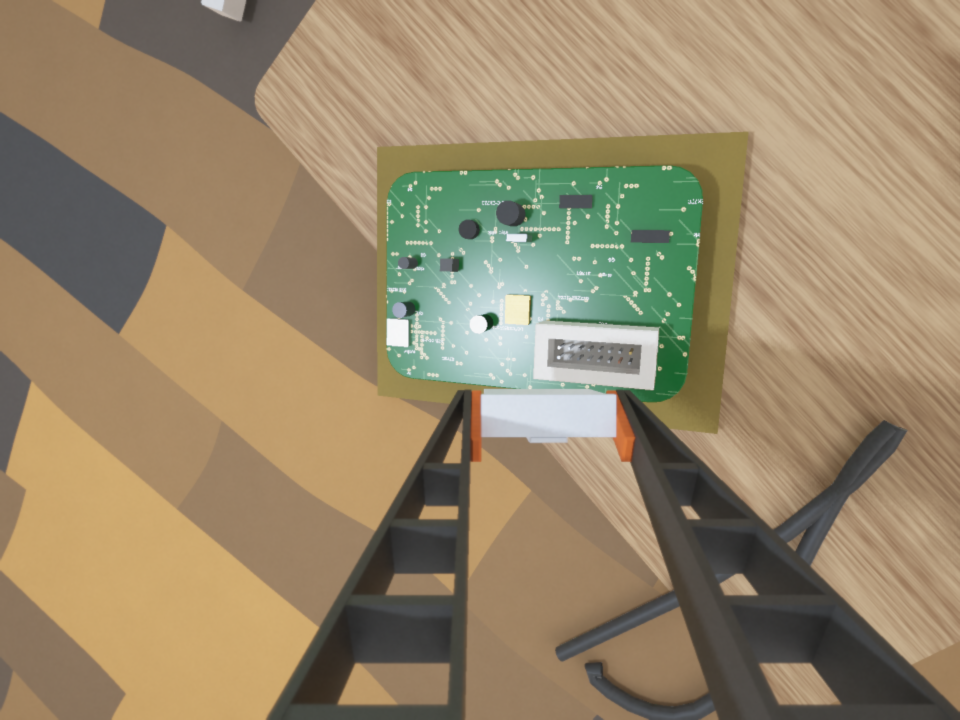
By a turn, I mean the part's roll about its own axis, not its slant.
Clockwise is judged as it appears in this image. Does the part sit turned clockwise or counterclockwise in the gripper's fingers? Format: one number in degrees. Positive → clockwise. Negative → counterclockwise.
0
